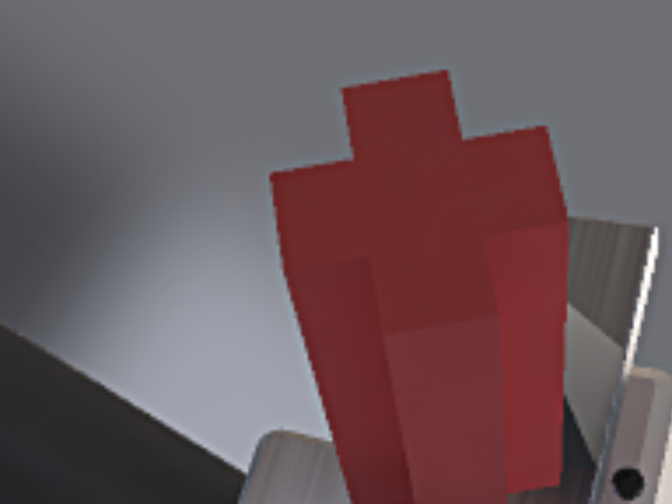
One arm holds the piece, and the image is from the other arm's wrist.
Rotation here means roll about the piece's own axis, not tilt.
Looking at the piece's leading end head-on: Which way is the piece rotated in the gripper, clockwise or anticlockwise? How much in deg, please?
anticlockwise, 24°

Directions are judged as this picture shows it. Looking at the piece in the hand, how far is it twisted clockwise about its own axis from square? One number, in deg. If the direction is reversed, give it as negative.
-24

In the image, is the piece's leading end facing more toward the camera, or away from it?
toward

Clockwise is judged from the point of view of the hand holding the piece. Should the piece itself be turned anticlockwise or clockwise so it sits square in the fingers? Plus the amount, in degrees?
anticlockwise, 24°
